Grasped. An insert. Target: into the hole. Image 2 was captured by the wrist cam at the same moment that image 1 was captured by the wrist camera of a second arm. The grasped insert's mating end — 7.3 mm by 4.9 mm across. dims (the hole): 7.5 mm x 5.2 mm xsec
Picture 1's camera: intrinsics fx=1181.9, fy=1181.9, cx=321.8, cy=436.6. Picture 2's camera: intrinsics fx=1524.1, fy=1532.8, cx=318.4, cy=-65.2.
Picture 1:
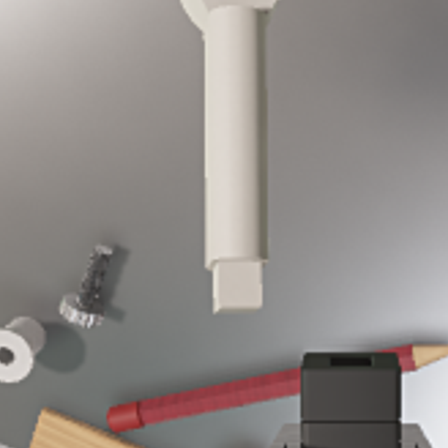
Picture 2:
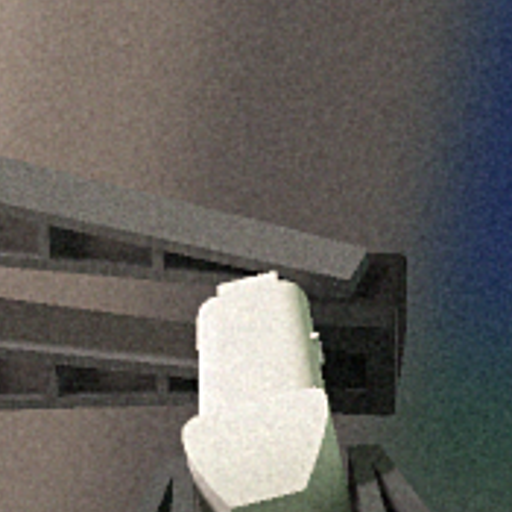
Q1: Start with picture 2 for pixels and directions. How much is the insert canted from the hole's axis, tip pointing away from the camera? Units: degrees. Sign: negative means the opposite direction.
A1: +3.8
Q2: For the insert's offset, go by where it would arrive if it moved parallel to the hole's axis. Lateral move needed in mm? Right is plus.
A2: 13 mm
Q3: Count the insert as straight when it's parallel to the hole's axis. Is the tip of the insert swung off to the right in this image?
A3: No.
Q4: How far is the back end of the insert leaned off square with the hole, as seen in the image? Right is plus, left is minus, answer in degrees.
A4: 11.2°
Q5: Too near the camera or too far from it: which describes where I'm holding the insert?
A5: Too near the camera.
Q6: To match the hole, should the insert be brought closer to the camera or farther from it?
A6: Farther
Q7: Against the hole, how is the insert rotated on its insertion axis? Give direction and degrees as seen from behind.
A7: Anticlockwise 11.3°
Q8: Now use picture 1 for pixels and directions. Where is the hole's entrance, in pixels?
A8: [350, 360]
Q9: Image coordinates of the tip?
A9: [237, 310]
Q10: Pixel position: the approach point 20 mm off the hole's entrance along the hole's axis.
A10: [350, 200]
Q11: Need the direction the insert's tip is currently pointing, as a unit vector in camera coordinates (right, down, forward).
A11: [0.01, 1.00, 0.01]
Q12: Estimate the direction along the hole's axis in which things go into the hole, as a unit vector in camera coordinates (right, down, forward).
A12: [0.01, 0.98, 0.22]
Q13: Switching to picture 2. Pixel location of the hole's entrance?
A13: [338, 370]
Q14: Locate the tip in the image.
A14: [251, 295]
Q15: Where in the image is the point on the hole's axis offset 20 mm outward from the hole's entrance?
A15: [320, 451]
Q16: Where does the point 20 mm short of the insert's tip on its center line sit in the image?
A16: [259, 370]
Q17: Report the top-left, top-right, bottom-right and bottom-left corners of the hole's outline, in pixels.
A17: [309, 350], [367, 352], [367, 389], [310, 387]
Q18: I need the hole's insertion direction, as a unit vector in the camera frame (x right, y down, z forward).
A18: [0.12, -0.20, 0.97]
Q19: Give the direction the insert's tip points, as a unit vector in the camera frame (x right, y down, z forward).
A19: [-0.09, -0.19, 0.98]
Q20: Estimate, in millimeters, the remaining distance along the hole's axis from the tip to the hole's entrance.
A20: 8 mm
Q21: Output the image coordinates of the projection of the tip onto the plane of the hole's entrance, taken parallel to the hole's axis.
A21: [260, 270]
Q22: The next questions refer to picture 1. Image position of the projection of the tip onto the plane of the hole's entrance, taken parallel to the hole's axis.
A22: [238, 373]
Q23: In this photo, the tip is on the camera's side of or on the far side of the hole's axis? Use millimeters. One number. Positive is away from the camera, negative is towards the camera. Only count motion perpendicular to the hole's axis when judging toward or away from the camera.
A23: -9
